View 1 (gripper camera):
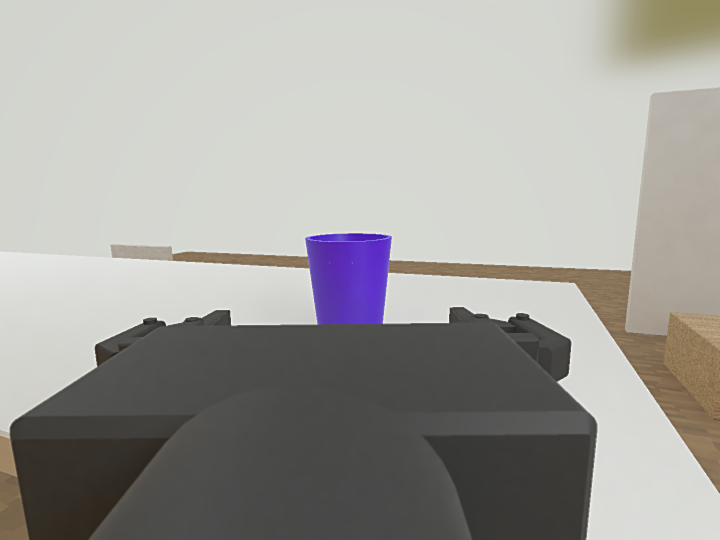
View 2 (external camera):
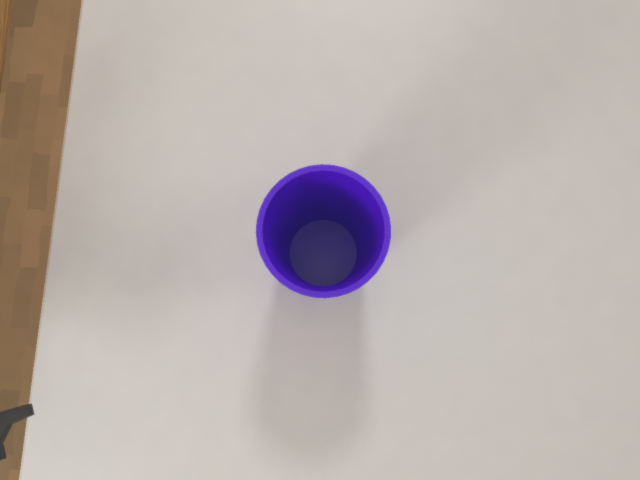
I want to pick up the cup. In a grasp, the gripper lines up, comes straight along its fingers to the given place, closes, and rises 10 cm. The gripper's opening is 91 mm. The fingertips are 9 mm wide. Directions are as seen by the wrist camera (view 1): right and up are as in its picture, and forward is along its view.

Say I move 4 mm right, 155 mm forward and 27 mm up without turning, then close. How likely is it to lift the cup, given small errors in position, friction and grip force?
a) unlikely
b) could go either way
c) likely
a

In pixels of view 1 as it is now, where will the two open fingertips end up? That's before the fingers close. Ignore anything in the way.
(298, 262) and (411, 260)

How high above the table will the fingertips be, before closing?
88 mm

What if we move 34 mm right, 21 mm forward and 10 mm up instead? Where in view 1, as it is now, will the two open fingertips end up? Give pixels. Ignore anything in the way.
(318, 294) and (512, 291)

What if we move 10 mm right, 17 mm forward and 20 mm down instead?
(265, 358) and (463, 356)
